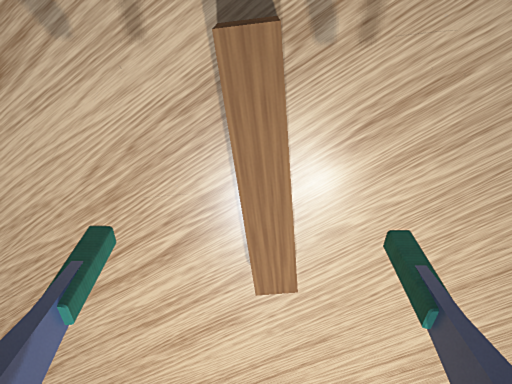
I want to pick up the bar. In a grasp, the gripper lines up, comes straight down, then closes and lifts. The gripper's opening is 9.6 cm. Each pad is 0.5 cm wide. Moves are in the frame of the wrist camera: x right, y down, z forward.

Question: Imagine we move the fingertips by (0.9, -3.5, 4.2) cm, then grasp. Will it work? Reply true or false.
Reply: false

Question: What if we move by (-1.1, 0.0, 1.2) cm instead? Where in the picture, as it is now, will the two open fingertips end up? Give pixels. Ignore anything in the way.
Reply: (101, 230) and (345, 233)

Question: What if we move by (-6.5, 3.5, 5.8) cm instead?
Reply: (40, 285) and (221, 287)

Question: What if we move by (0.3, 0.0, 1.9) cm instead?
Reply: (142, 228) and (374, 231)

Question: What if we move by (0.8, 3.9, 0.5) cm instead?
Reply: (141, 339) and (399, 341)
